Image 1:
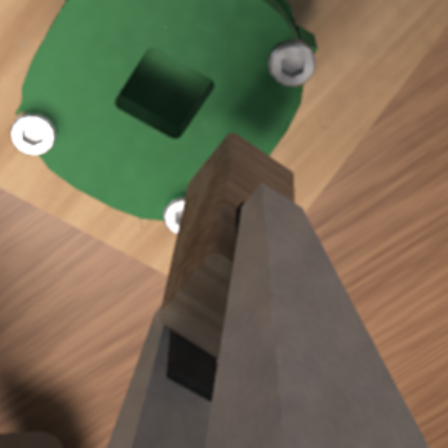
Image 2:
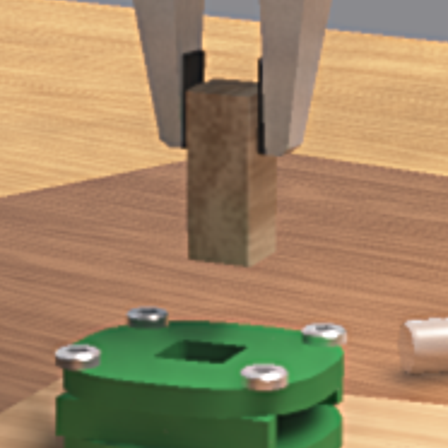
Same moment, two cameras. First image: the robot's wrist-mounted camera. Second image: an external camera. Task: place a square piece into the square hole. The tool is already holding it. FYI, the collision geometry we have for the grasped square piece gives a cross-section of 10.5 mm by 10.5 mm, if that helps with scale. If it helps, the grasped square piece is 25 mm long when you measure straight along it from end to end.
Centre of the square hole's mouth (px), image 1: (164, 94)
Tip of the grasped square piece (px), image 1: (240, 181)
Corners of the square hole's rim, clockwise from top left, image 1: (150, 44), (218, 82), (177, 142), (111, 105)
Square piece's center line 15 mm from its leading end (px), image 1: (232, 250)
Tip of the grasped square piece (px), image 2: (232, 254)
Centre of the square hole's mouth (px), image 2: (201, 351)
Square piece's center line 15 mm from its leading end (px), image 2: (231, 156)
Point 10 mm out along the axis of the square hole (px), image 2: (200, 284)
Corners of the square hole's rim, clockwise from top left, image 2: (151, 357), (180, 339), (249, 346), (222, 364)
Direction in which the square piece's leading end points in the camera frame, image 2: [0.01, 0.96, 0.29]
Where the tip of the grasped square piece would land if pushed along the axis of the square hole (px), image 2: (231, 331)
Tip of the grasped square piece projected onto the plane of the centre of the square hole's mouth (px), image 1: (240, 136)
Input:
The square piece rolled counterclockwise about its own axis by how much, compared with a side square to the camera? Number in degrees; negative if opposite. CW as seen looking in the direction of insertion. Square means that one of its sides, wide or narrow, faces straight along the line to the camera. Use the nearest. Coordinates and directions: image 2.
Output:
-25
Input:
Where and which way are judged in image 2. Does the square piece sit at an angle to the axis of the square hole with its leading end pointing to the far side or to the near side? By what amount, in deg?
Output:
4 deg to the far side
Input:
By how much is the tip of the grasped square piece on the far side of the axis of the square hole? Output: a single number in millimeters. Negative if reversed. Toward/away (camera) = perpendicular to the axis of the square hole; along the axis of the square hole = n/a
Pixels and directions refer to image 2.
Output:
11.7
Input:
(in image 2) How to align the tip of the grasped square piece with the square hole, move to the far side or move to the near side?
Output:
Near side
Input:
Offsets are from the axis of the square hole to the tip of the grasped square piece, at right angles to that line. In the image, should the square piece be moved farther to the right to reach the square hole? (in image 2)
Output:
No
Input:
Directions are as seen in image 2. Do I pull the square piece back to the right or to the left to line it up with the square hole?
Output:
left
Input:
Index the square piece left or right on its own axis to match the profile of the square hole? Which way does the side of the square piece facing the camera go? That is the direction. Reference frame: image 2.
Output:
Right
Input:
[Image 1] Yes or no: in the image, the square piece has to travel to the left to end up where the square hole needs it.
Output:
Yes
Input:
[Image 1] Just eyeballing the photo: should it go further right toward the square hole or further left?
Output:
It should go further left.
